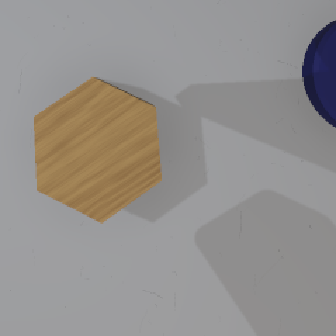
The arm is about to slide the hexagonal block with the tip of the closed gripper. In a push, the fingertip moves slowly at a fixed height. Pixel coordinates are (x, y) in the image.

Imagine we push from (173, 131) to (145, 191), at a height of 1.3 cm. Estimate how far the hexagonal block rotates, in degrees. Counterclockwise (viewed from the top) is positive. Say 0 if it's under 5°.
-22
